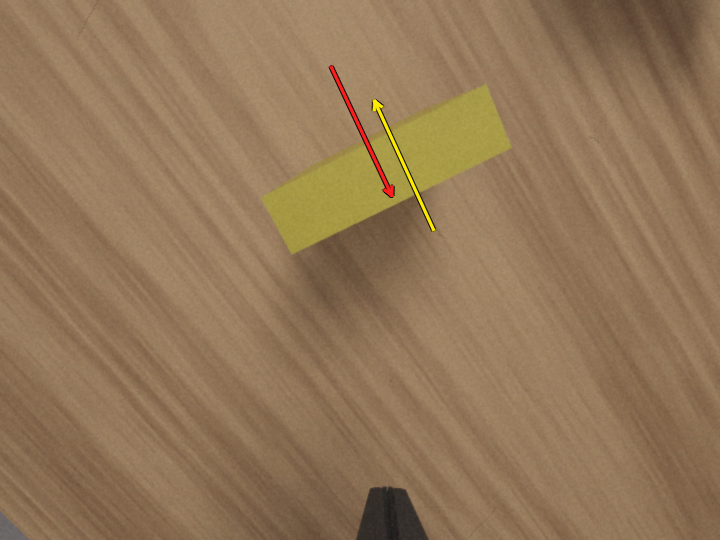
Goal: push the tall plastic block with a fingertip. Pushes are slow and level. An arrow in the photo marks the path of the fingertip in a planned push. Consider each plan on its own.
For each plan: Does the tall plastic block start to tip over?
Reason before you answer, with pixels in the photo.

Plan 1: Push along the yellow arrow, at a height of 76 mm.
Center of mass: (376, 160)
Path: (433, 229) to (374, 101)
The push is 76 mm up, and the edge of the base is 9 mm past the center of mass.
Tipping takes table friction over about 0.1, and most tables have more.
Answer: Yes.

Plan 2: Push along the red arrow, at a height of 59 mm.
Center of mass: (376, 160)
Path: (331, 67) to (391, 195)
The push is 59 mm up, and the edge of the base is 8 mm past the center of mass.
Tipping takes table friction over about 0.1, and most tables have more.
Answer: Yes.
